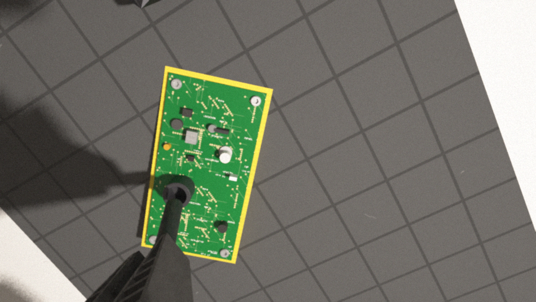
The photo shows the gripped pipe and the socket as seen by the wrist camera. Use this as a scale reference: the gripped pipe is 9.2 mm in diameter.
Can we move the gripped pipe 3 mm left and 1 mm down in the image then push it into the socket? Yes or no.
No. Swing the gripped pipe's tail end 7° left and 6° up in the image, pivoting on its leading end. Then make that move, and guide it straight in.
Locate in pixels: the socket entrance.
[176, 196]
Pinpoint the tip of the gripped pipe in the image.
[174, 206]
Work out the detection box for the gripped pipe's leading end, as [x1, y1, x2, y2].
[165, 198, 182, 213]
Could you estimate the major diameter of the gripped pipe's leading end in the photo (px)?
17 px
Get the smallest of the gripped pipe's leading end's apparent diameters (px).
15 px
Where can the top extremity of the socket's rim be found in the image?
[175, 186]
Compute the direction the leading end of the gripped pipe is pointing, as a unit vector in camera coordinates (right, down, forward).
[-0.12, -0.37, 0.92]
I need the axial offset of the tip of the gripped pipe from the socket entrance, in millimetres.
17 mm
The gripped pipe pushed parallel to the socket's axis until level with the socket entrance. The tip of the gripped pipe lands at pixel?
[181, 194]
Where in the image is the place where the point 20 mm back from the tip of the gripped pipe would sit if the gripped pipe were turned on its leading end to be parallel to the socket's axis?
[163, 223]
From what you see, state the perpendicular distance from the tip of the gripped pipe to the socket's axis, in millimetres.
3 mm
